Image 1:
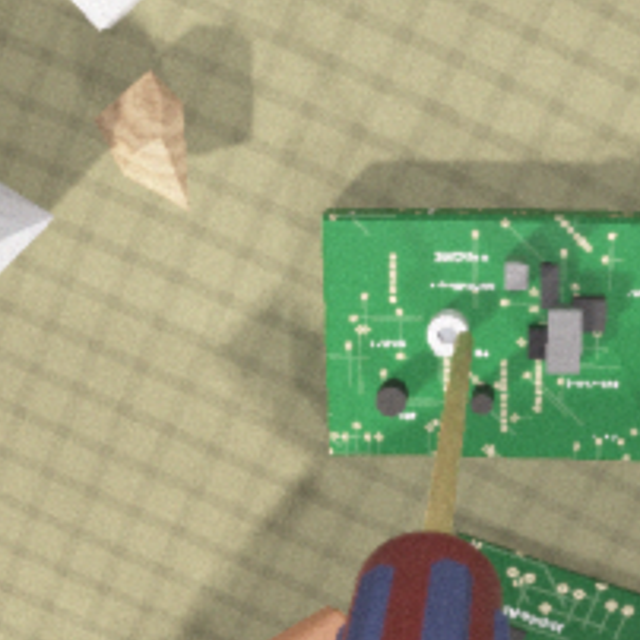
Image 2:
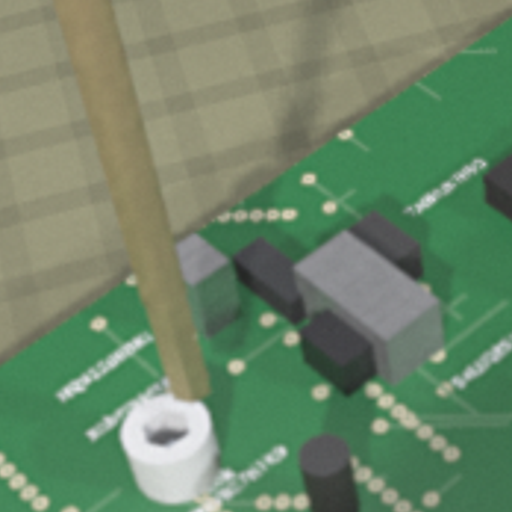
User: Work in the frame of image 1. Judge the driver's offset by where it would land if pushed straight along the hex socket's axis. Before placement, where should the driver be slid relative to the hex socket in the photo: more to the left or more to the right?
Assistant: It should be slid more to the left.
